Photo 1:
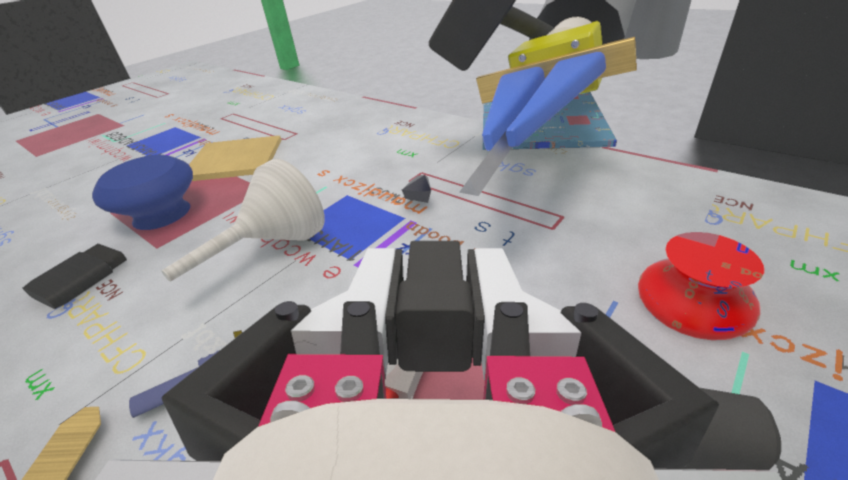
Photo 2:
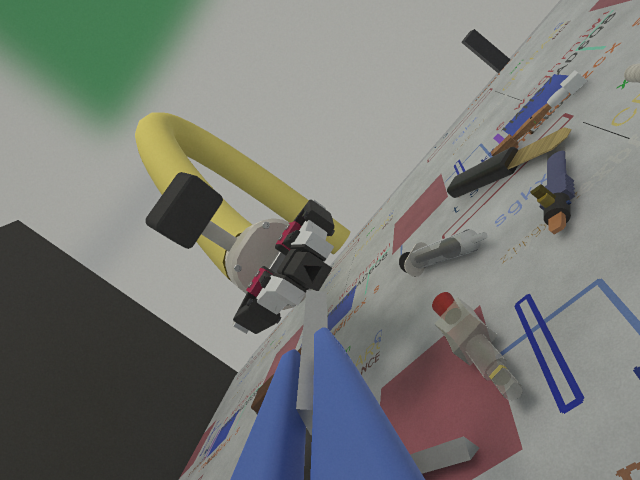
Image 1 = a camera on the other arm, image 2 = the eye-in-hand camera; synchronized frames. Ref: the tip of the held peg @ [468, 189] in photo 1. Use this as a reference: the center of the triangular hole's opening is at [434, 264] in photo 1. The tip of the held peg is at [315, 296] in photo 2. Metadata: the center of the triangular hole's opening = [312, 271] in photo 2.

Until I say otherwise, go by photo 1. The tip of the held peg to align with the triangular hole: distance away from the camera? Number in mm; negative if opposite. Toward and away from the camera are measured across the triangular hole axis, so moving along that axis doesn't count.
4
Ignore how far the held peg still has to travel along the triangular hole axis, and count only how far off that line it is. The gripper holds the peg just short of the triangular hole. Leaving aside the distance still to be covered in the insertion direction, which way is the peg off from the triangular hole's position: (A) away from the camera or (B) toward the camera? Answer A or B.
B
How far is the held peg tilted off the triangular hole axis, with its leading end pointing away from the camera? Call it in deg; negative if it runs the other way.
3.7
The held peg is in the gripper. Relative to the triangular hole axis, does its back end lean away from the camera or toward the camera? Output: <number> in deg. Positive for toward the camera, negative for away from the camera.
3.7
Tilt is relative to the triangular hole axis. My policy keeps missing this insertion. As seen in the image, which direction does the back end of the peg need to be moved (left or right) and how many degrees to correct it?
Left, 23.4 degrees
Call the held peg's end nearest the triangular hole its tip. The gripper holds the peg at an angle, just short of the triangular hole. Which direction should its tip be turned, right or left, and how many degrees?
Right, 23.4 degrees
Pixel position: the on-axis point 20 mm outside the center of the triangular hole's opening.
[434, 231]
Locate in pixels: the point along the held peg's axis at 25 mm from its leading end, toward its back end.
[488, 162]
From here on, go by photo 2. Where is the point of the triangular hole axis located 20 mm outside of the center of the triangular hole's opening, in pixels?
[325, 273]
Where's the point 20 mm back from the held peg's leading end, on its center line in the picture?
[315, 318]
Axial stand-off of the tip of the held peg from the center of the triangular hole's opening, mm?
43 mm
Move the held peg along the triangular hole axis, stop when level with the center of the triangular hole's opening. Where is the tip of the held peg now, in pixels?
[290, 286]
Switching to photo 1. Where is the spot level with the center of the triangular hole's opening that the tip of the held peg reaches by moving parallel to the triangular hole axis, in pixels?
[479, 247]
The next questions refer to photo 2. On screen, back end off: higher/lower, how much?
Lower, 20.0°
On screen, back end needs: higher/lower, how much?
Higher, 20.0°
